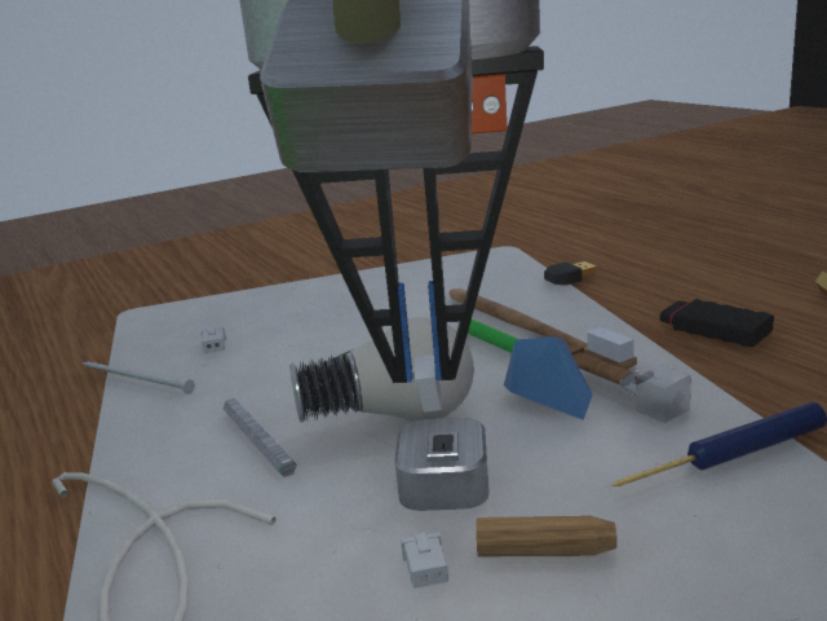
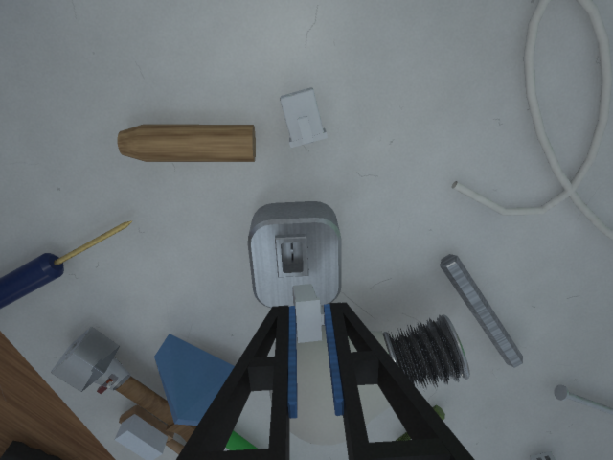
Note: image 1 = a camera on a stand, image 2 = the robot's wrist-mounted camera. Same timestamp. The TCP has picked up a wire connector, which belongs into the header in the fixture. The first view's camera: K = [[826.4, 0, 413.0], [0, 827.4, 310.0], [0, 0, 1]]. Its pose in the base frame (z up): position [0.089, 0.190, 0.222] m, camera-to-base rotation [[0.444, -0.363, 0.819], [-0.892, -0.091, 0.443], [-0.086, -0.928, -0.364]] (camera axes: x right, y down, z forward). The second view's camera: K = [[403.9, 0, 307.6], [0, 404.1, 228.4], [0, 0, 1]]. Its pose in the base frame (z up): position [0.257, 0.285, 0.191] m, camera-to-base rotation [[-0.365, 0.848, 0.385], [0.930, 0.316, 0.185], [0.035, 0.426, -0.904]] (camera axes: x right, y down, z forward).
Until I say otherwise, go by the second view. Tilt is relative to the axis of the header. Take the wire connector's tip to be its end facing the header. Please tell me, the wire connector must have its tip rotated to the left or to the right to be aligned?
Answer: To the right.
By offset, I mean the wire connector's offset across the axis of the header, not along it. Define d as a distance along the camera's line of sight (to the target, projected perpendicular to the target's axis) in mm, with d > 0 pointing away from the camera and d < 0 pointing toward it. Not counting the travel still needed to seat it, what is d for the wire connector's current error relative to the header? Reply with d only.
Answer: 9.4
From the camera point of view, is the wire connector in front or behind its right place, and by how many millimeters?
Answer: Behind, 9.4 mm
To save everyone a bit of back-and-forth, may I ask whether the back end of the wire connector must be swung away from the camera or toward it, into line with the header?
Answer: Away
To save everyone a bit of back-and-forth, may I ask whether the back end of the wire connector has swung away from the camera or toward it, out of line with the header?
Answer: Toward
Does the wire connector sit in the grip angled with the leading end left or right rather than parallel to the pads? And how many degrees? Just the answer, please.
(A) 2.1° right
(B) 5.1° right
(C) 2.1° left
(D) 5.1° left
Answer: D
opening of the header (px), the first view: x=443, y=443
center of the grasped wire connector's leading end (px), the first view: x=432, y=401
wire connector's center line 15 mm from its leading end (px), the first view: x=425, y=369
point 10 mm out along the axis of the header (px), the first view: x=440, y=418
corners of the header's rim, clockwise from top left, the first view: x=433, y=435, x=453, y=434, x=453, y=451, x=432, y=452
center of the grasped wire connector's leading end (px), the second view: x=303, y=300
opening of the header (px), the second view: x=292, y=257
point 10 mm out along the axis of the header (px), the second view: x=292, y=272
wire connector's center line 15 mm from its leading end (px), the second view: x=308, y=319
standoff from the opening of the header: 12.2 mm
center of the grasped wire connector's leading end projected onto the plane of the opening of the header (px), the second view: x=302, y=280
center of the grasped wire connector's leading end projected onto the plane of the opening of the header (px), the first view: x=435, y=430
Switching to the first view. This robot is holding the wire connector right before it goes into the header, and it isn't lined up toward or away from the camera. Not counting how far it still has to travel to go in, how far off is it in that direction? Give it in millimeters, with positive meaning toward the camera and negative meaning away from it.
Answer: -9.7 mm
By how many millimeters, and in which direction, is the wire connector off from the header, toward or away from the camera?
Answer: 9.7 mm away from the camera
